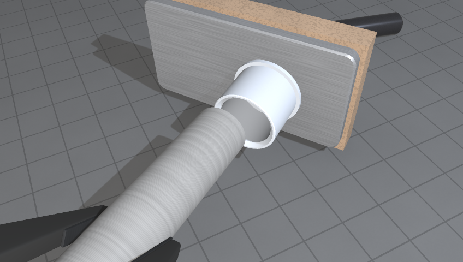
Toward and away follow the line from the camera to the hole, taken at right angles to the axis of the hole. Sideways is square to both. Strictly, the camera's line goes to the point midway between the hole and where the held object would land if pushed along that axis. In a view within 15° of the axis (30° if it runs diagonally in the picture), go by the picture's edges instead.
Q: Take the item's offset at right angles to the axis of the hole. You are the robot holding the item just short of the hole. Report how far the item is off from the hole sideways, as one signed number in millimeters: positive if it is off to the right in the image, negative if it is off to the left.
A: -6.5 mm
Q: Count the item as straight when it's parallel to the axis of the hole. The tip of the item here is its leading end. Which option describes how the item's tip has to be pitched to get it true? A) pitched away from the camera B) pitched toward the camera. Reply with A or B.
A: B
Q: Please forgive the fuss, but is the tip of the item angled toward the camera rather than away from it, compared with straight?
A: No
